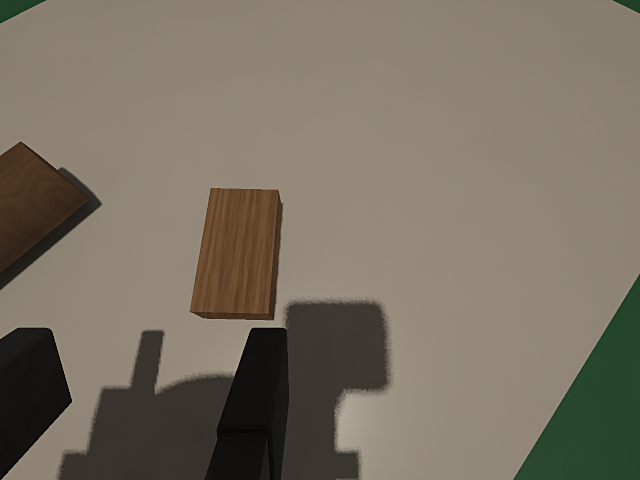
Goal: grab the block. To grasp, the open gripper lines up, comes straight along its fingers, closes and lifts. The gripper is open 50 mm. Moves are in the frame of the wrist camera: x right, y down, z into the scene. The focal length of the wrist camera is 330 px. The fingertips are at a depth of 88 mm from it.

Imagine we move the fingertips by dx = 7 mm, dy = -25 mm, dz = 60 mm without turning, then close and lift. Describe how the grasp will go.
It's held firmly, and lifts cleanly.

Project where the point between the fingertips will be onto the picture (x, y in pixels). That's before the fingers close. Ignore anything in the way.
[240, 259]

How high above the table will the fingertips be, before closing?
13 mm

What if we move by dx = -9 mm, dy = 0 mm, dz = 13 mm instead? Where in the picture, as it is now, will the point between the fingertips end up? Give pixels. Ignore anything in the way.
[147, 350]

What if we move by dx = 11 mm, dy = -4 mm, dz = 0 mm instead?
[198, 352]
